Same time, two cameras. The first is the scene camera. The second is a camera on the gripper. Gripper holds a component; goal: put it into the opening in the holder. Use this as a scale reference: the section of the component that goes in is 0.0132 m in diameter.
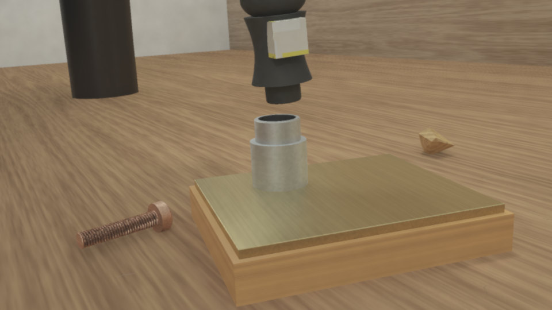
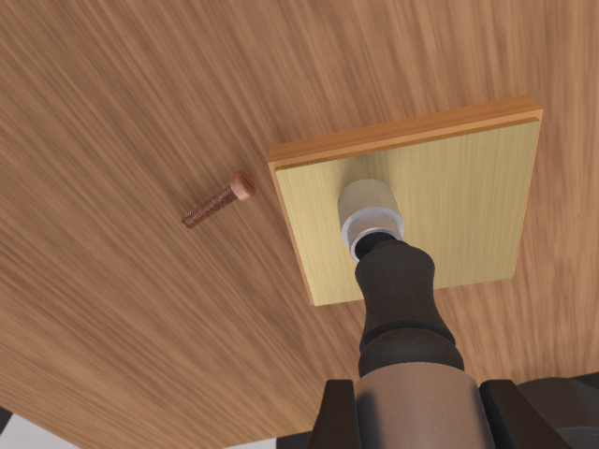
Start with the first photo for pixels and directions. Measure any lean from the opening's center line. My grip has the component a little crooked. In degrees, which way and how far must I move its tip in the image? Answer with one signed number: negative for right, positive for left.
3.4°
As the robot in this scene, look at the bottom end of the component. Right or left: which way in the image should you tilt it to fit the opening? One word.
left
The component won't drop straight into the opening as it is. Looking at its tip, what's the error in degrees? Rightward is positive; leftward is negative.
+3.4°
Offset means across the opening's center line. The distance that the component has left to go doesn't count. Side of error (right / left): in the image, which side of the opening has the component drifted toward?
Right
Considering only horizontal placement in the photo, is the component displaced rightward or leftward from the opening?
It's displaced rightward.
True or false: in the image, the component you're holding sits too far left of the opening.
False
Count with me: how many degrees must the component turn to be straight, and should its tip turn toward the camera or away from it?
3.3 degrees, toward the camera.
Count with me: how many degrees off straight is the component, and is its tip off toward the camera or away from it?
3.3 degrees, away from the camera.
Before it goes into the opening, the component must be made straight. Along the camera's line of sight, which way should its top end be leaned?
Away from the camera
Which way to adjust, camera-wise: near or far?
Near.
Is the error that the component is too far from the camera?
Yes
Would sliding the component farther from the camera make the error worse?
Yes
